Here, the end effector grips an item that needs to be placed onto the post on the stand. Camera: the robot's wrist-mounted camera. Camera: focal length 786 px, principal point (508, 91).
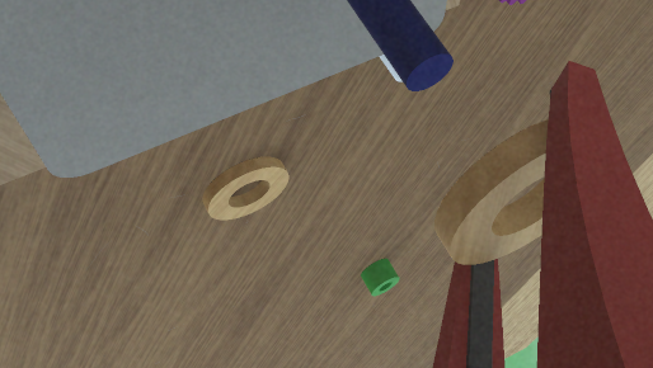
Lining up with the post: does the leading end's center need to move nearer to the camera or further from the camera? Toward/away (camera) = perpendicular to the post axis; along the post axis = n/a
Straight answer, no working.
nearer
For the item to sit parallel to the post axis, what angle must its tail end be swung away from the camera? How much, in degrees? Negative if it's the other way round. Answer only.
4
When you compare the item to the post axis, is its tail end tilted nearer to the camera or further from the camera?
nearer
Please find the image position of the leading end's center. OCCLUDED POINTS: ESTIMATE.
(516, 179)
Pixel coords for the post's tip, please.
(430, 72)
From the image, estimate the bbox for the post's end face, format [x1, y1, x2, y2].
[406, 53, 453, 91]
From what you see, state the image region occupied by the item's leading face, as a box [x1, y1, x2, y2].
[433, 114, 593, 239]
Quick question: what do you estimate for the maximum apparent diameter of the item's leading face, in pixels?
190
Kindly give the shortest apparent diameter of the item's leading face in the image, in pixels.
72
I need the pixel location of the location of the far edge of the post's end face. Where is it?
(437, 82)
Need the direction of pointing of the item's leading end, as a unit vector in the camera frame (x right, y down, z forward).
[-0.54, -0.70, 0.46]
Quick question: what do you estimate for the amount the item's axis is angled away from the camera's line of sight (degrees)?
68
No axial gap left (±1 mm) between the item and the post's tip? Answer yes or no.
no
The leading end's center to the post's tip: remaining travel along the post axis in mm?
27.7 mm
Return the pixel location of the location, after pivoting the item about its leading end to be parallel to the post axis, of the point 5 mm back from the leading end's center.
(531, 201)
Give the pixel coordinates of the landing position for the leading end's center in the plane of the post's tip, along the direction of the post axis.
(438, 71)
